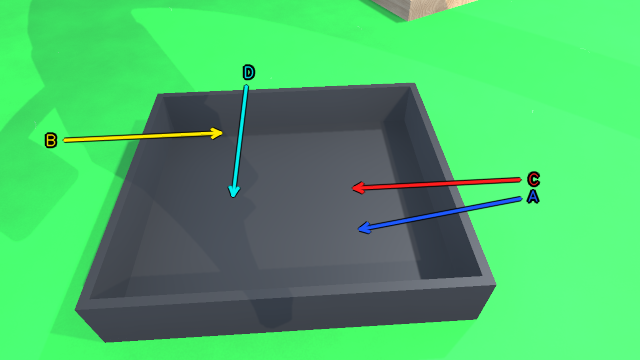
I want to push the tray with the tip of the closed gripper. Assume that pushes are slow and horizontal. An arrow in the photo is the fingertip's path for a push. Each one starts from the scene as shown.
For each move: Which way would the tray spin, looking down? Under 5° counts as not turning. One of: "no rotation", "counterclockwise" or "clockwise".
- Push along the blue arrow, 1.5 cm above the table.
clockwise
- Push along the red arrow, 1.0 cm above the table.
no rotation
